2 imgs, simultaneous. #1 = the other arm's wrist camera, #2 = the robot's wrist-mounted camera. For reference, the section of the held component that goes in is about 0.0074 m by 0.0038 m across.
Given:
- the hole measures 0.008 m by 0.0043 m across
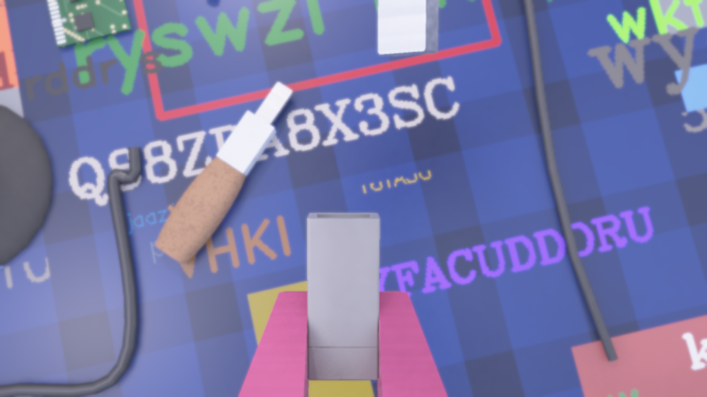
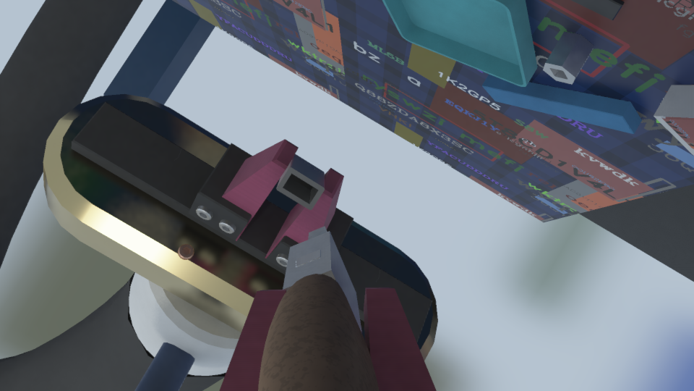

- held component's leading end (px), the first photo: (407, 53)
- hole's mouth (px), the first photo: (343, 215)
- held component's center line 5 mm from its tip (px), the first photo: (408, 17)
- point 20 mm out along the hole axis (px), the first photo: (343, 79)
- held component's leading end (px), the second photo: (323, 244)
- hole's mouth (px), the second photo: (300, 188)
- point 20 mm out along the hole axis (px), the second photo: (297, 206)
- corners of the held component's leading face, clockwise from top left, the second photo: (308, 232), (324, 225), (337, 255), (321, 262)
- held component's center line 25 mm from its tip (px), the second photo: (323, 282)
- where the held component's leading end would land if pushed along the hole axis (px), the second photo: (323, 218)
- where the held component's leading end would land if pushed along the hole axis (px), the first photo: (405, 218)
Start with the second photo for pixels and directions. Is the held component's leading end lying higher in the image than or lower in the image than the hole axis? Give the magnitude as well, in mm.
7.7 mm lower
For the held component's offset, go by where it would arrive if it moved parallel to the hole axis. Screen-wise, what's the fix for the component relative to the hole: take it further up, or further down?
Take it further up on the screen.
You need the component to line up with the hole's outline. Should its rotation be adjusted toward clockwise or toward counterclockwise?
It should be adjusted toward counterclockwise.
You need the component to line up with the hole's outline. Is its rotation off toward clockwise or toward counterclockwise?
It's off toward clockwise.
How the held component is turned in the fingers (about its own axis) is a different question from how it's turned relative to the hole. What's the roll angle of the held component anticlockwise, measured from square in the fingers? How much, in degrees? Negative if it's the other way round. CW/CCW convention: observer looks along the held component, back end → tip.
+21.8
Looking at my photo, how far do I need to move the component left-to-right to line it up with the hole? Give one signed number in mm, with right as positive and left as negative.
-5.6 mm
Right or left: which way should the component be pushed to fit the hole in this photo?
It should be pushed to the left.
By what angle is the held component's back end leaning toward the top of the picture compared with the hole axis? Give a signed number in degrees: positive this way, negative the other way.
0.0
